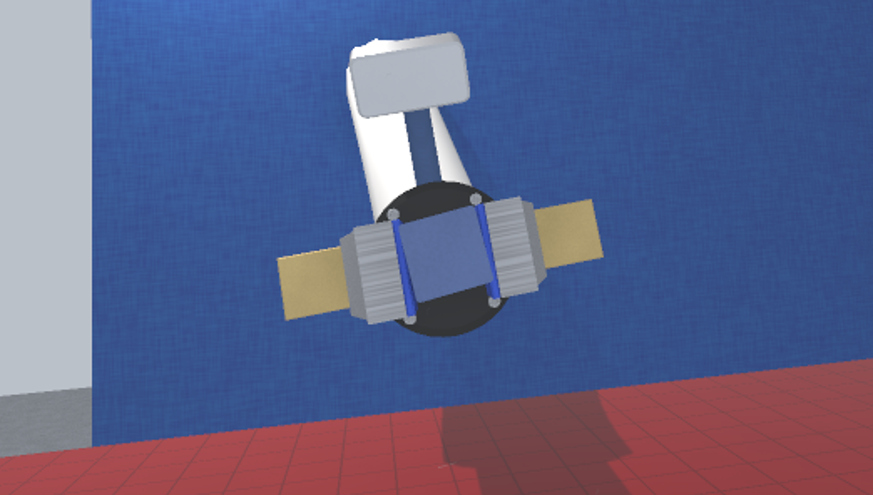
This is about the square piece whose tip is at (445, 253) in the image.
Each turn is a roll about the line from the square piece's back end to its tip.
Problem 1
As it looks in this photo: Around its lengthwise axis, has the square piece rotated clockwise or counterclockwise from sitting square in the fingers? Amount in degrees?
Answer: 5° counterclockwise
